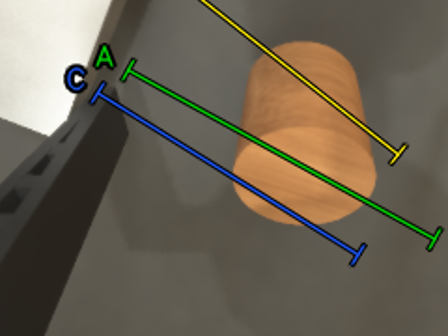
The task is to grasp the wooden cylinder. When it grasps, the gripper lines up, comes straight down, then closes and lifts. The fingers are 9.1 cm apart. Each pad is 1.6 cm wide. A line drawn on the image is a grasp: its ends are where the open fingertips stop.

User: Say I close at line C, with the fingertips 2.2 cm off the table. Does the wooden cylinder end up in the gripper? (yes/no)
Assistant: no
